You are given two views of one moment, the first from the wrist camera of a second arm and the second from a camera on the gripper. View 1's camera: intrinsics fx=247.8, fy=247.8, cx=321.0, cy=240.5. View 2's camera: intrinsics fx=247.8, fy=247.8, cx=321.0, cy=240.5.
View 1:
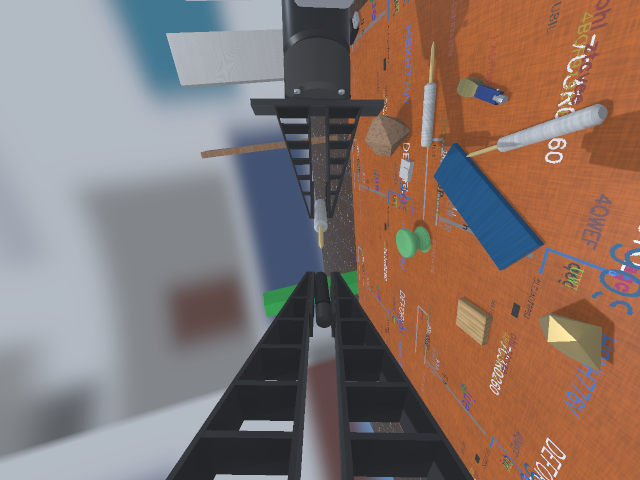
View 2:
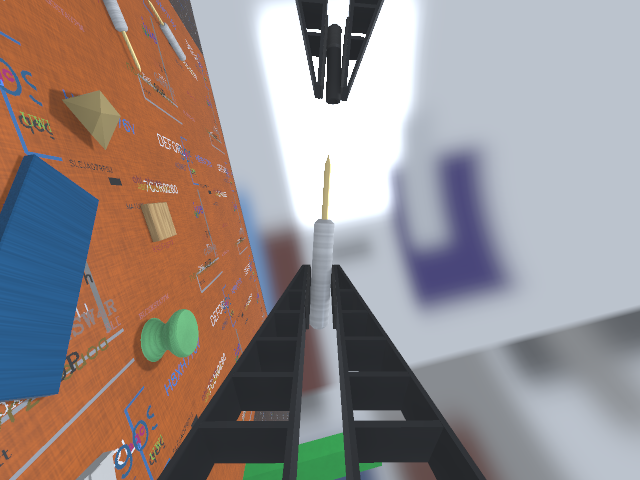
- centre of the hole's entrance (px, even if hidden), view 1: [320, 277]
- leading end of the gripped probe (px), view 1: [321, 248]
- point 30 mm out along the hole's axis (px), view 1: [317, 250]
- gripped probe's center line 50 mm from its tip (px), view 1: [320, 219]
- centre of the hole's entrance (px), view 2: [333, 101]
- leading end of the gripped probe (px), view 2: [328, 155]
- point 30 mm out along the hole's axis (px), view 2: [332, 162]
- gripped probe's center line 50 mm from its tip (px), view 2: [322, 253]
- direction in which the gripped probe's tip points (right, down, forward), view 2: [0.06, -0.99, -0.09]
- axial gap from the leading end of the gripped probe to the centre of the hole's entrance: 27 mm
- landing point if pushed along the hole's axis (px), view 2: [329, 98]
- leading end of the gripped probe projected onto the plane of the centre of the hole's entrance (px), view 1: [324, 272]
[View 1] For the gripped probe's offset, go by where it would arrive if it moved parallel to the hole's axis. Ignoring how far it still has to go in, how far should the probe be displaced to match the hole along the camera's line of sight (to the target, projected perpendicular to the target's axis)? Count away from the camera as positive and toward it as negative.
+3 mm
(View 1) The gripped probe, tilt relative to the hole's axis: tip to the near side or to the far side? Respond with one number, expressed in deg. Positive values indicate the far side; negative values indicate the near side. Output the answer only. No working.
0
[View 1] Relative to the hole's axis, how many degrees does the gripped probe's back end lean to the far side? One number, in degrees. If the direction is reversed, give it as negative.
0
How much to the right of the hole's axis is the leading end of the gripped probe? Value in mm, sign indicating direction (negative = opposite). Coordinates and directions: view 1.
2
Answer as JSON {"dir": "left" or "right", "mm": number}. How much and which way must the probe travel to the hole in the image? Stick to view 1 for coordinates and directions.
{"dir": "left", "mm": 2}
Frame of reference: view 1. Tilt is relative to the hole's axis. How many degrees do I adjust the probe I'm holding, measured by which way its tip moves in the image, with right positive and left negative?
3°
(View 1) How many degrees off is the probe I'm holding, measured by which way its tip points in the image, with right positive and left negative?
-3°
